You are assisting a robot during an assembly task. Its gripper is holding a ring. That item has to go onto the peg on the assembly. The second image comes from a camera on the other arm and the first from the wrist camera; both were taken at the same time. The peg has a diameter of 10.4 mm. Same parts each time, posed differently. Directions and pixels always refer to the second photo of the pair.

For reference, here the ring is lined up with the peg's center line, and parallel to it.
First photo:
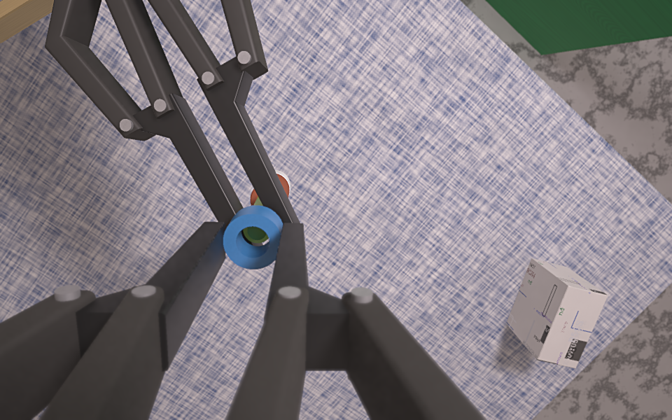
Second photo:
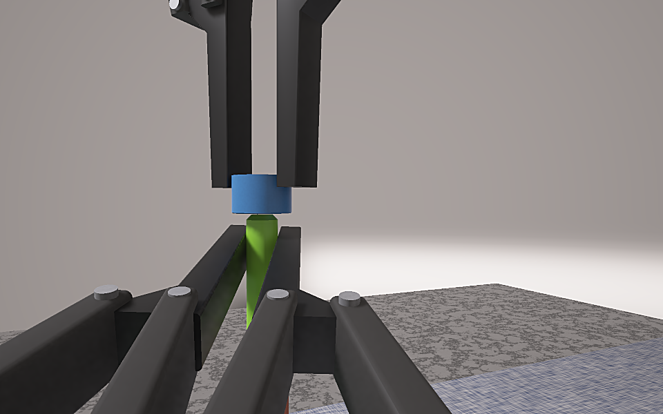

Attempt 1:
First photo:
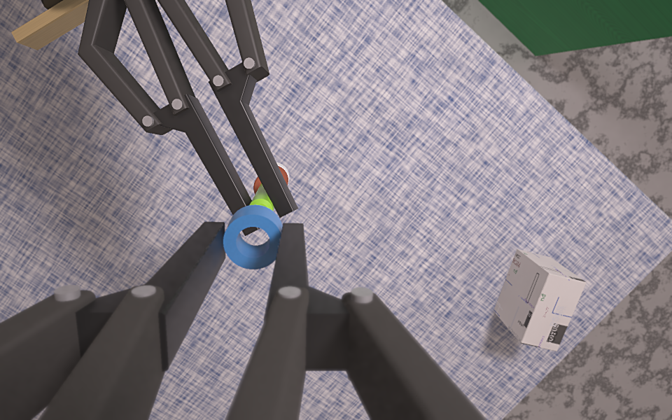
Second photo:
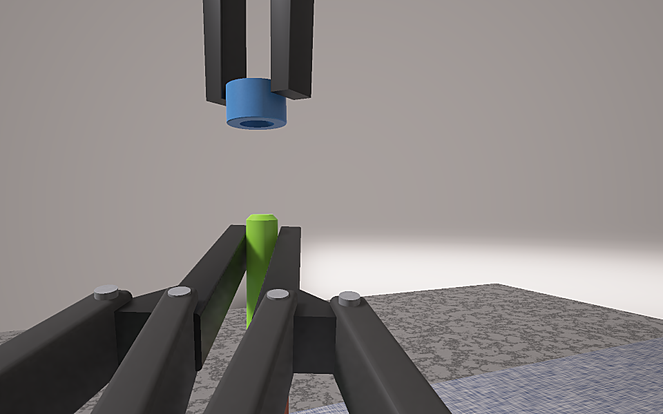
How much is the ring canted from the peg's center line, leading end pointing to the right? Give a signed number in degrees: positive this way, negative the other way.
1
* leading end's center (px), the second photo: (257, 124)
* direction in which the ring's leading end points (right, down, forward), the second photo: [0.03, 1.00, -0.03]
